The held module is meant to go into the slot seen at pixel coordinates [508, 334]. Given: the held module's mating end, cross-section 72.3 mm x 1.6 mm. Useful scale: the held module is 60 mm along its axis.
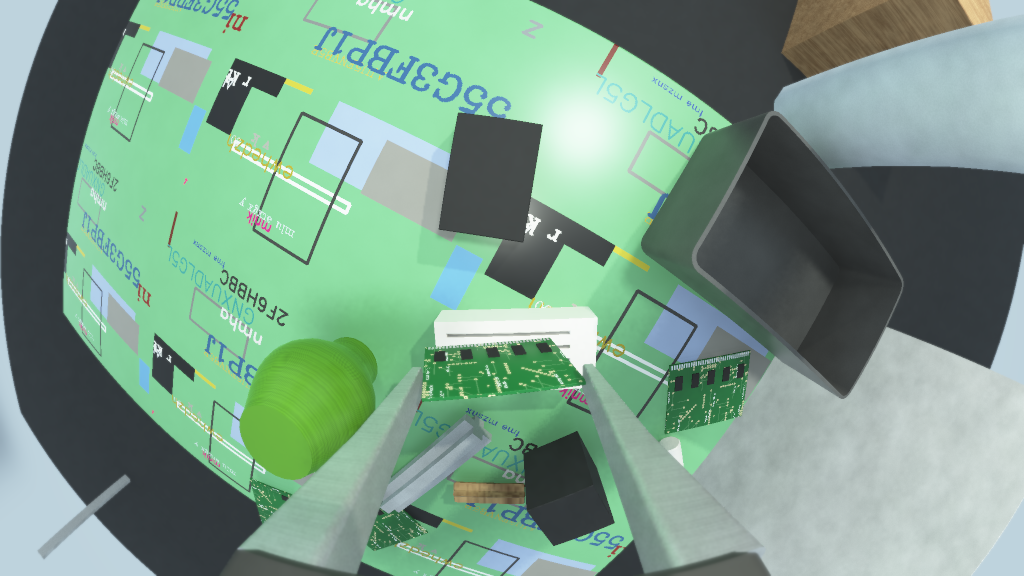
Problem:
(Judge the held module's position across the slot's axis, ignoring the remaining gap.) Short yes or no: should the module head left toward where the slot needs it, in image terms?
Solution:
No
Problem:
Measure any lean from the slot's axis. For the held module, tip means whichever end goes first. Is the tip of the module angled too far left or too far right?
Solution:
Too far left
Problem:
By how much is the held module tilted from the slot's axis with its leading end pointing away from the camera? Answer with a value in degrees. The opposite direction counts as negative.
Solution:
0
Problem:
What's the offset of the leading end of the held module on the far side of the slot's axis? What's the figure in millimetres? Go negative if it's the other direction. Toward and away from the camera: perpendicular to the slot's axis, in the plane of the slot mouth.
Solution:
4.4
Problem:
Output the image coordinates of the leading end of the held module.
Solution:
(488, 344)
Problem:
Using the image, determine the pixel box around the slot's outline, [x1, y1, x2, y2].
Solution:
[448, 331, 568, 337]
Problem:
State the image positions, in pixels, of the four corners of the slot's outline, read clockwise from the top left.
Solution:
(448, 334), (568, 331), (568, 334), (448, 337)
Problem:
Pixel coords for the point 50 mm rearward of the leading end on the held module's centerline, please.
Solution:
(503, 382)
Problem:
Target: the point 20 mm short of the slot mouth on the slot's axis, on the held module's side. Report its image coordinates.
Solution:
(508, 346)
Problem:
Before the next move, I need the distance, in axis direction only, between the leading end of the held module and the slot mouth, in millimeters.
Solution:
6.6 mm
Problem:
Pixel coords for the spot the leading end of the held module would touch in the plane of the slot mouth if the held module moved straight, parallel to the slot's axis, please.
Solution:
(489, 340)
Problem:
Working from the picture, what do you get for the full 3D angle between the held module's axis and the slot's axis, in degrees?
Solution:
10 degrees
